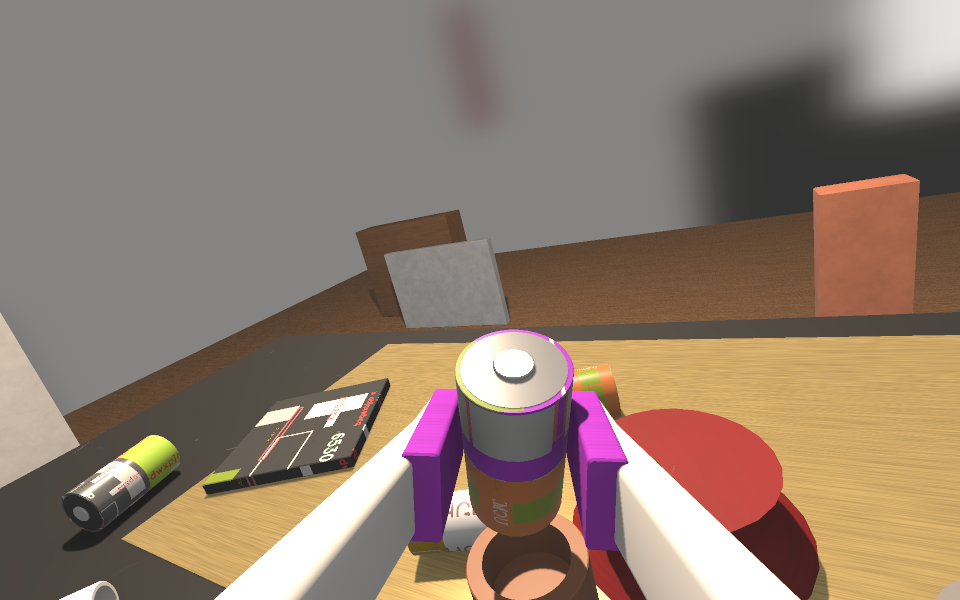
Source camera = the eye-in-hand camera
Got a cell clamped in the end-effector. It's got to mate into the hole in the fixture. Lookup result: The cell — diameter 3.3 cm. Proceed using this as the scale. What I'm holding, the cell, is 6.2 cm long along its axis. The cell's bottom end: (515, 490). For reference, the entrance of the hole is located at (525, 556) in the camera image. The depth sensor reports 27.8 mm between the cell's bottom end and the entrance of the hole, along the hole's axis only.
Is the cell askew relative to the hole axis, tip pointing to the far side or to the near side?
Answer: Far side
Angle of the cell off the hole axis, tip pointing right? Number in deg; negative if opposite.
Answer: -8
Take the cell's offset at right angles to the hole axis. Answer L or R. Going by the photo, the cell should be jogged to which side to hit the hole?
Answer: L
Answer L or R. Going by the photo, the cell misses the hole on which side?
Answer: R
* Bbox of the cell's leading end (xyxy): [469, 450, 561, 537]
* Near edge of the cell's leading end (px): (525, 536)
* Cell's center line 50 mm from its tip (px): (514, 393)
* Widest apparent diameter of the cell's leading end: 93 px
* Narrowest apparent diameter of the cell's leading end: 85 px
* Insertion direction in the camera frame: [0.24, 0.93, 0.29]
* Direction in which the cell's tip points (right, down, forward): [0.05, 0.81, 0.58]
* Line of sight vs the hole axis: 43°
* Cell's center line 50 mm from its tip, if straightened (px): (482, 366)
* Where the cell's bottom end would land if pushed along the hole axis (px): (530, 549)
